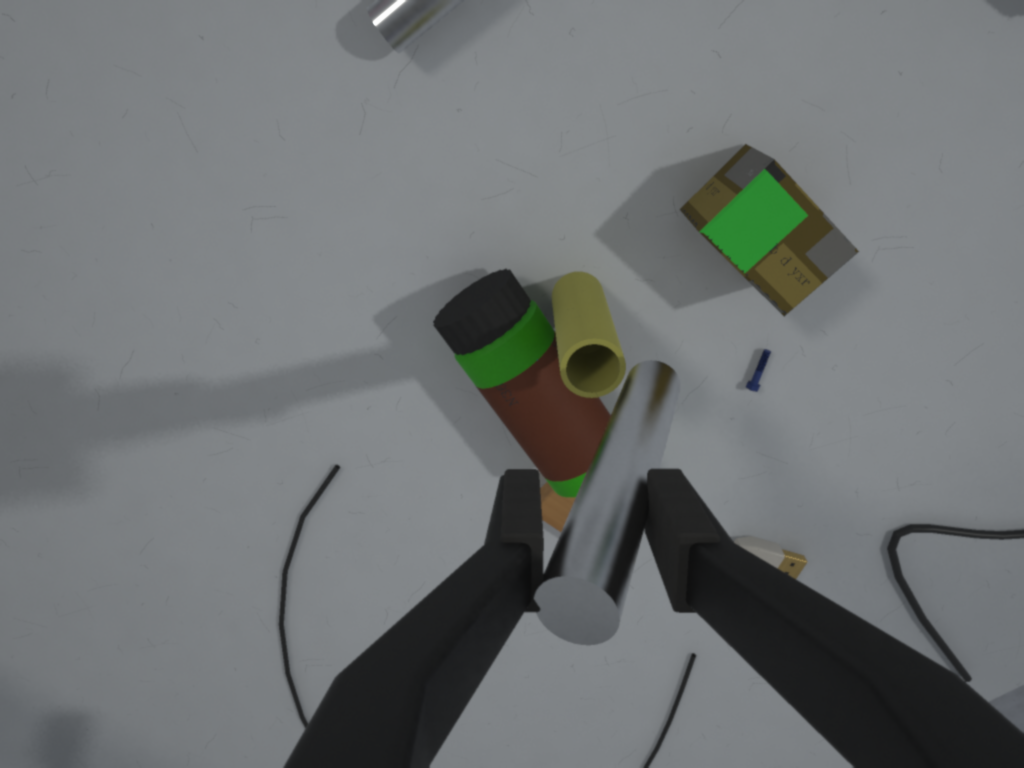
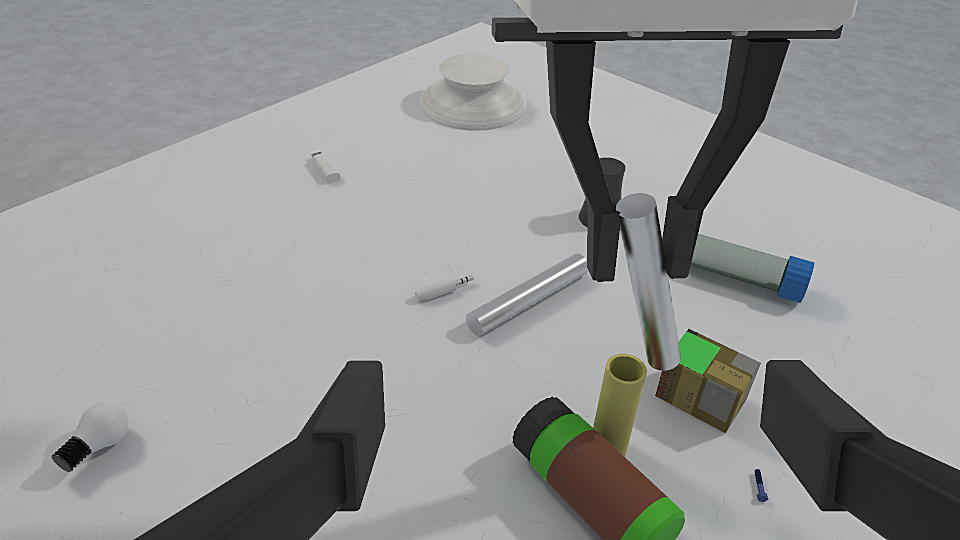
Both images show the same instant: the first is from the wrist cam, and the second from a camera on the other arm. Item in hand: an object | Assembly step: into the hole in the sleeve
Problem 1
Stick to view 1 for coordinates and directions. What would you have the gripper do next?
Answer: Swing the object's tail end 17° right and 6° to the far side, pivoting on its tip. Move the object 14.7 mm left and 6.2 mm to the near side. Then guide it straight in.
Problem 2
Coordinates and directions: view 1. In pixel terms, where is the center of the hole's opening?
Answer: (593, 368)
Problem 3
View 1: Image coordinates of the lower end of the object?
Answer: (653, 385)
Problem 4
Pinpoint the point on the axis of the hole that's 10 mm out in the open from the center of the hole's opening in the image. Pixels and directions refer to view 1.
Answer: (596, 384)
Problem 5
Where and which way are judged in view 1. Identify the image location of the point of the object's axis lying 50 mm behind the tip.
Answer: (619, 485)
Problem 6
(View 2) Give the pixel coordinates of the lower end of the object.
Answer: (664, 357)
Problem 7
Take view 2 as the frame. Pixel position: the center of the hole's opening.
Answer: (626, 368)
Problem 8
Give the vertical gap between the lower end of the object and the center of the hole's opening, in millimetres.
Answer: 7.6 mm
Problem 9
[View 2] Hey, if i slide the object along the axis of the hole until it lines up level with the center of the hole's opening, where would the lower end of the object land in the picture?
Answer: (660, 368)
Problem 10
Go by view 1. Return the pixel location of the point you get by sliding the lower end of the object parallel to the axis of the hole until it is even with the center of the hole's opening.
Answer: (648, 372)
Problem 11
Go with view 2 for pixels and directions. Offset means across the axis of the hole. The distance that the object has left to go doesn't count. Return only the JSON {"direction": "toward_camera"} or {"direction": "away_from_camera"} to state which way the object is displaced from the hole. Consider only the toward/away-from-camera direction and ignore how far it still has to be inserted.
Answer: {"direction": "away_from_camera"}
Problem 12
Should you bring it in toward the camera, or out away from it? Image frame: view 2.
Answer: In toward the camera
